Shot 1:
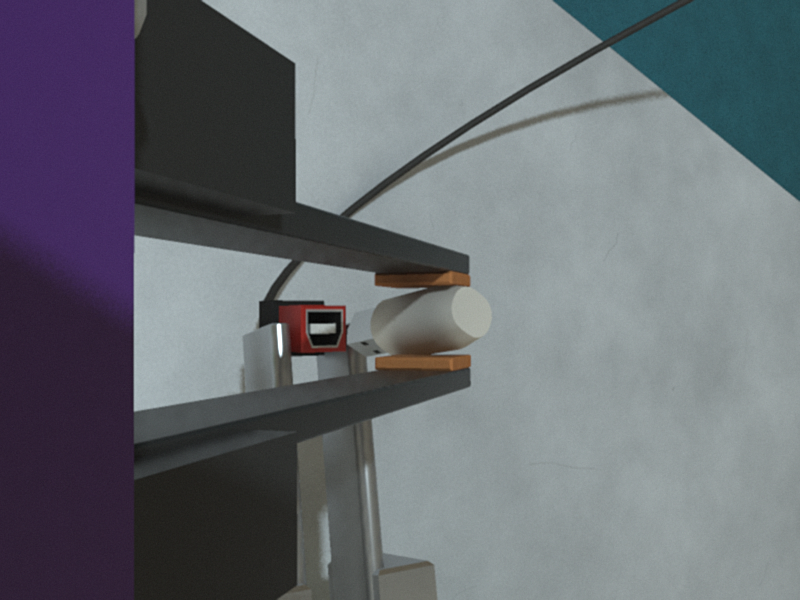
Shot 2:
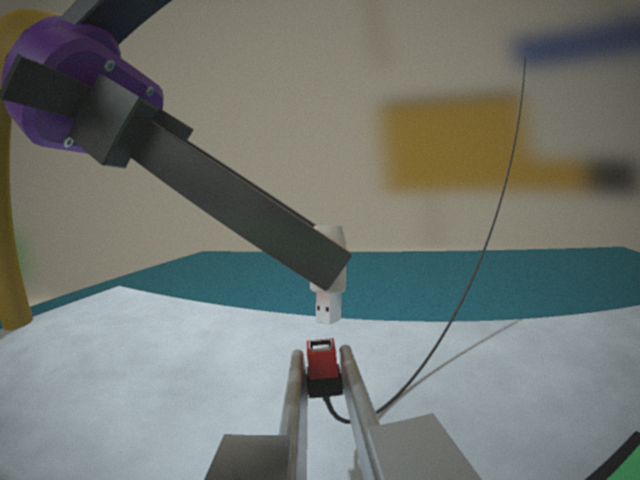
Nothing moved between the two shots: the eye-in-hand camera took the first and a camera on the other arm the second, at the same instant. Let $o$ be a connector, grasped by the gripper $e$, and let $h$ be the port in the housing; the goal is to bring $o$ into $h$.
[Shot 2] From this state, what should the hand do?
Swing the connector's tail end 6° left and 8° towards the camera, pivoting on its tip. Twist it 31° counterclockwise, as seen from its tail end. Move the connector 3.4 mm left and 1.6 mm away from the camera. Then slide it straight in.
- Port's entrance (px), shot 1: [324, 328]
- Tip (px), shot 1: [361, 336]
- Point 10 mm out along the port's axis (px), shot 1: [344, 328]
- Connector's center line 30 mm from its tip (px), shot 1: [451, 316]
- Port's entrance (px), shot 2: [320, 345]
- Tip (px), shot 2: [327, 320]
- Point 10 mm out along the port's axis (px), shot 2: [318, 323]
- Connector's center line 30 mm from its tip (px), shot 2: [328, 241]
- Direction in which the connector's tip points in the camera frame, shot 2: [-0.01, 1.00, 0.01]
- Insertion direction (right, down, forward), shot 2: [0.09, 0.98, 0.15]
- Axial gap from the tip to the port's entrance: 11.4 mm
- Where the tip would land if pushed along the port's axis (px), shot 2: [329, 346]
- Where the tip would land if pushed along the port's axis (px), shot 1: [337, 335]
